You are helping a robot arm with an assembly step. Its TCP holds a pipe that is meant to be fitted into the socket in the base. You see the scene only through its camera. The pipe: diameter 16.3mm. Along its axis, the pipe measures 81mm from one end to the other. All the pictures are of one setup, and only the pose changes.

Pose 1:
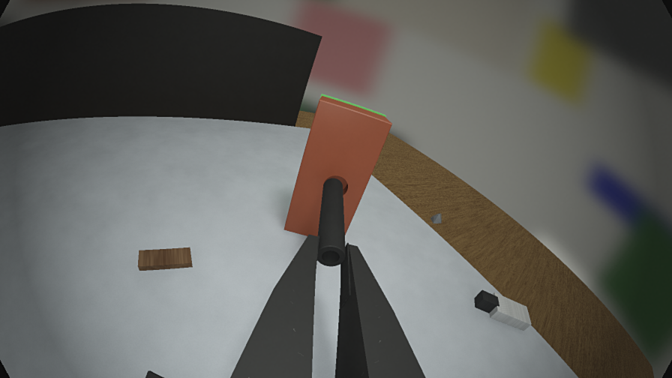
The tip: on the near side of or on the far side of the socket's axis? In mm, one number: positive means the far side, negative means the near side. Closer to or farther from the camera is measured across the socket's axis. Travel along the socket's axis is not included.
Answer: -0.3
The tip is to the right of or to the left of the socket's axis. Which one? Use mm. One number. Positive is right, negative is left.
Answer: -2.2

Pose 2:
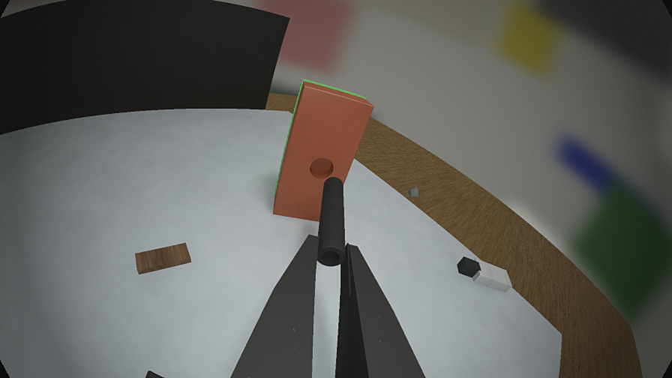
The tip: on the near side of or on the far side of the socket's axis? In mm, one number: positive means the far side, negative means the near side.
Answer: 9.2
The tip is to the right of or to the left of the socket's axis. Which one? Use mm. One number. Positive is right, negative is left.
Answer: 6.6

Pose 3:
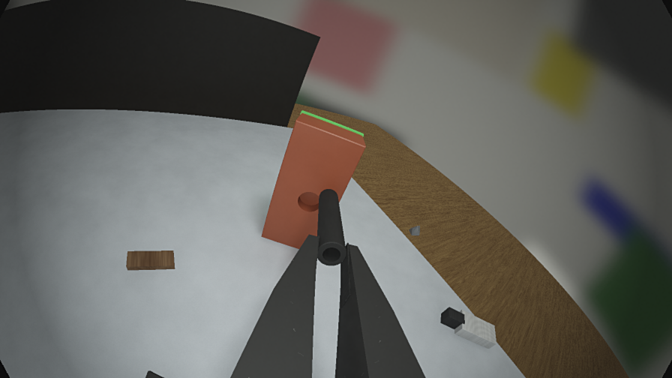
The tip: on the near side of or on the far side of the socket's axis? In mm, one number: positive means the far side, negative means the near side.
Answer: -8.9
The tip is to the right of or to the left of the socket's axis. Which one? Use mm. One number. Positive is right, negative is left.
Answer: 15.9

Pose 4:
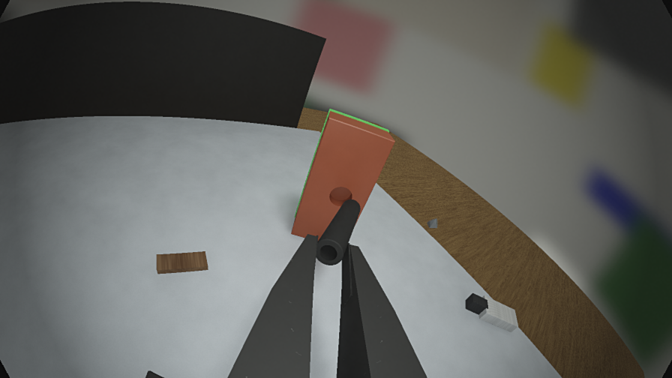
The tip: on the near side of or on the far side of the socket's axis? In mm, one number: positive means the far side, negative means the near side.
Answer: 2.9
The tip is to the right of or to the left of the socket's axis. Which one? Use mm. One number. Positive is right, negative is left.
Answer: 8.5

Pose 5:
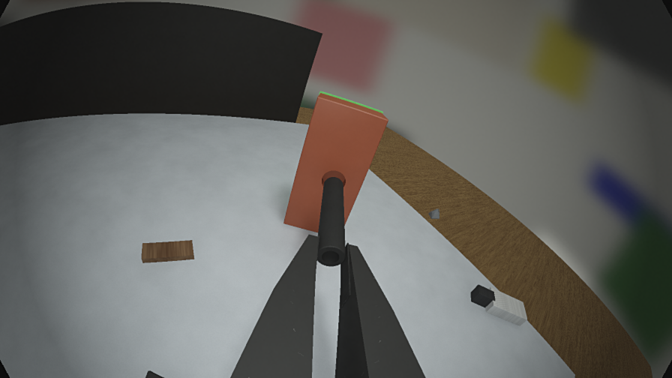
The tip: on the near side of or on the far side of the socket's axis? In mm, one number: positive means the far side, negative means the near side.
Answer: 0.0
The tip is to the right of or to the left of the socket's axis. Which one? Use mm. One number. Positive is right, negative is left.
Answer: 0.0

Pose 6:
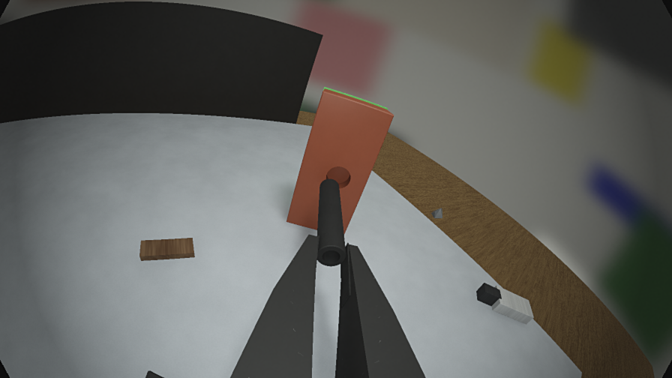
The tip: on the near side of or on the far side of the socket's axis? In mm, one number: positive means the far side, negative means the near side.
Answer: 6.4
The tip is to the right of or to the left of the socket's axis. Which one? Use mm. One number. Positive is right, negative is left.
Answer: -7.2
